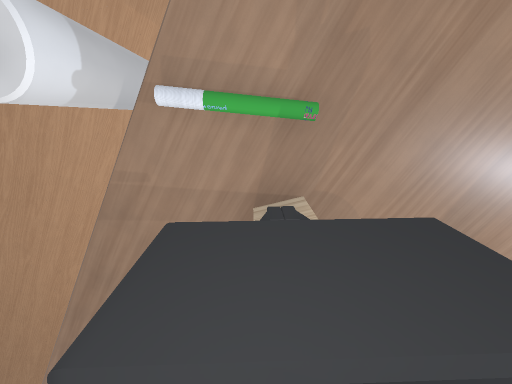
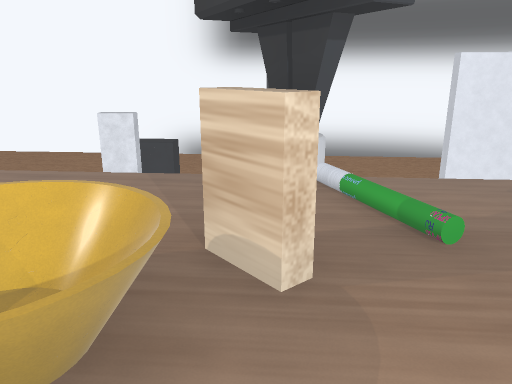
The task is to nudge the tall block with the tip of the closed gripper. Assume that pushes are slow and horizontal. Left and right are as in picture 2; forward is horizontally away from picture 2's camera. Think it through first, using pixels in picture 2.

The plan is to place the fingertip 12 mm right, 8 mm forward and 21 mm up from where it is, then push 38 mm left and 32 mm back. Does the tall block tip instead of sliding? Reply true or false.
Center of mass: [254, 180]
Path: [318, 103] to [239, 109]
The push is 74 mm up, and the edge of the base is 10 mm past the center of mass.
Tipping takes table friction over about 0.1, and most tables have more.
Answer: true
